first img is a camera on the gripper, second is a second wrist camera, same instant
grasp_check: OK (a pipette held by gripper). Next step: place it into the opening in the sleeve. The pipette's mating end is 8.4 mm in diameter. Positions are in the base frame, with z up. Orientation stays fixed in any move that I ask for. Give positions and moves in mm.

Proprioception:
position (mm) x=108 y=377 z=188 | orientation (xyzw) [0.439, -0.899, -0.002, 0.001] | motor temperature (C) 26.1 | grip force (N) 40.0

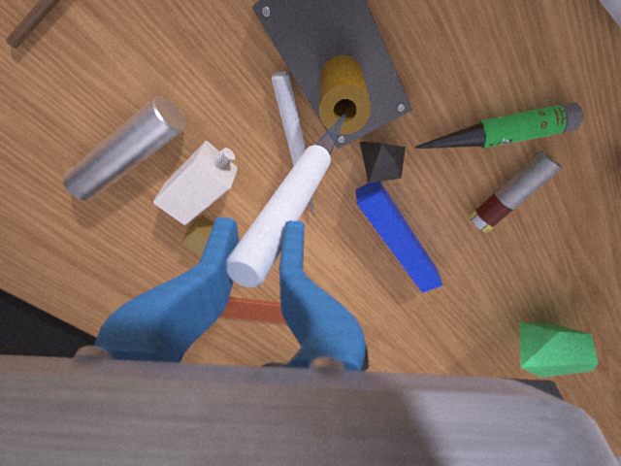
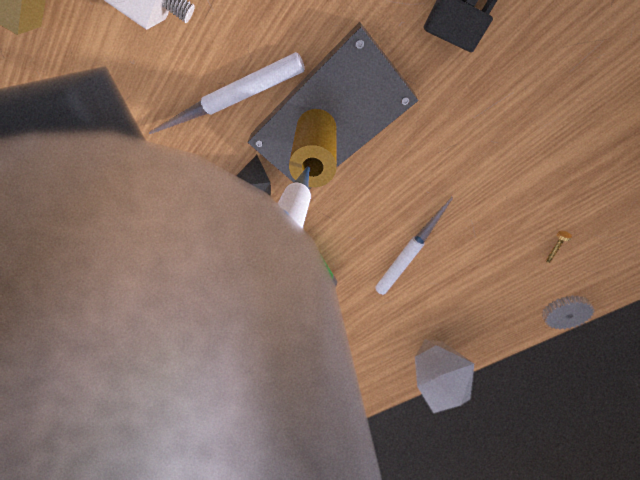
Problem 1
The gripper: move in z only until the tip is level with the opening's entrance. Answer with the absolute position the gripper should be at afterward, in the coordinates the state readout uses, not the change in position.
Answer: x=108 y=377 z=188
